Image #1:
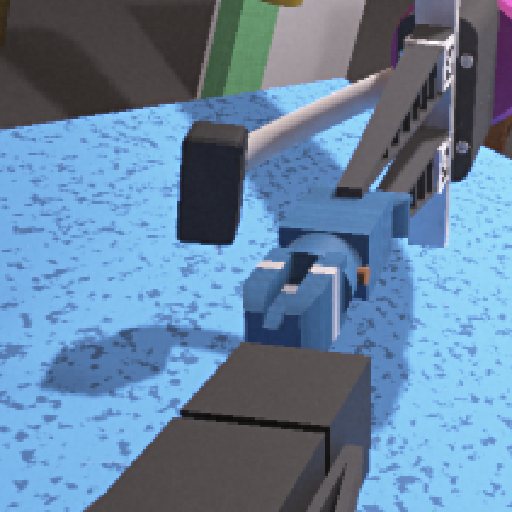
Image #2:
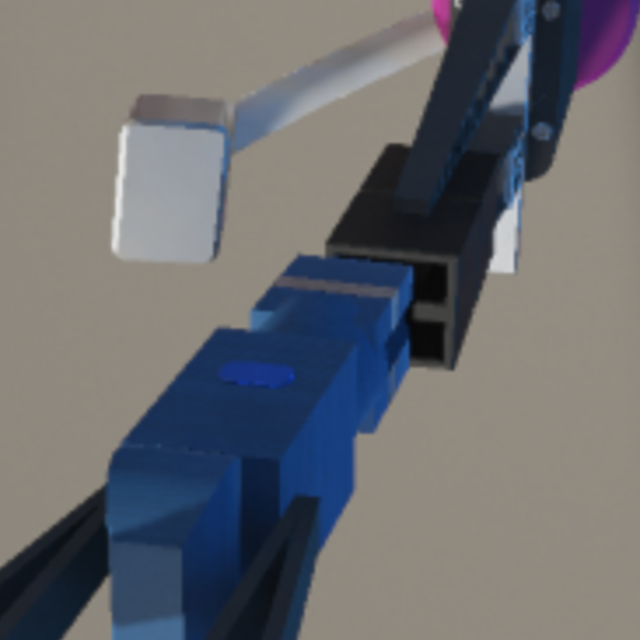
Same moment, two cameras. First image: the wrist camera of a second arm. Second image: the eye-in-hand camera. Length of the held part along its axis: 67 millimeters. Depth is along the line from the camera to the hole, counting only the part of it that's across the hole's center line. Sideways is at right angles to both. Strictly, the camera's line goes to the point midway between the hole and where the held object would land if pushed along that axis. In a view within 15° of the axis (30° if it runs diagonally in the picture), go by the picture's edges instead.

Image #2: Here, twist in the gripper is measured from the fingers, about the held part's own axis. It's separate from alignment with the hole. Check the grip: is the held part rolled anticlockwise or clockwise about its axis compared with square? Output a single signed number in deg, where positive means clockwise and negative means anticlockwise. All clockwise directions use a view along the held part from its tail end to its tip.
0

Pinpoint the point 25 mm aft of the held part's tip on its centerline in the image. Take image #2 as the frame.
[305, 383]

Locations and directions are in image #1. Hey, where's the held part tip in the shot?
[273, 337]

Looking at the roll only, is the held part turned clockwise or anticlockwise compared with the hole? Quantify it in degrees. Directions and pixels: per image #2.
1° anticlockwise

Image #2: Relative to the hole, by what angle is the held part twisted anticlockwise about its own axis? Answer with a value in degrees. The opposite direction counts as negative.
1

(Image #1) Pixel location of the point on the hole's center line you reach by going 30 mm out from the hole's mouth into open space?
[363, 322]

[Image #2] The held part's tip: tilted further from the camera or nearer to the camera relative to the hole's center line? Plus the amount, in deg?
1° further

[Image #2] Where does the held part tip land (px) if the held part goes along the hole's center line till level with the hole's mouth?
[402, 224]

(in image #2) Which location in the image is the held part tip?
[366, 294]

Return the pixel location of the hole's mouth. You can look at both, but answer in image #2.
[390, 308]

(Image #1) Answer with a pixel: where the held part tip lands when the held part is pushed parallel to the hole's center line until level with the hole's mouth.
[217, 402]

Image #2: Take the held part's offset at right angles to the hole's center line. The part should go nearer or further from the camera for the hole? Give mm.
Further, 15.4 mm.

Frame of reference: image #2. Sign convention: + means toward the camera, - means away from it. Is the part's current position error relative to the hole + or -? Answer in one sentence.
The error is +.

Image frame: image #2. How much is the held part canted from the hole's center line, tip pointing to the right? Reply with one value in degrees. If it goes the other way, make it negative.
4

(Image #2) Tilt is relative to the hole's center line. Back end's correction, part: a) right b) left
a

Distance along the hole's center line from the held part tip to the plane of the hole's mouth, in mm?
23.0 mm

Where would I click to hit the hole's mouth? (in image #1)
[307, 405]

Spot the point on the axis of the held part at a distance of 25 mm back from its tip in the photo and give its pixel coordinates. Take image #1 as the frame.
[314, 276]

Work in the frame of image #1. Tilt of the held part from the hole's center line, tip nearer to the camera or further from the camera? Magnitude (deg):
1° further
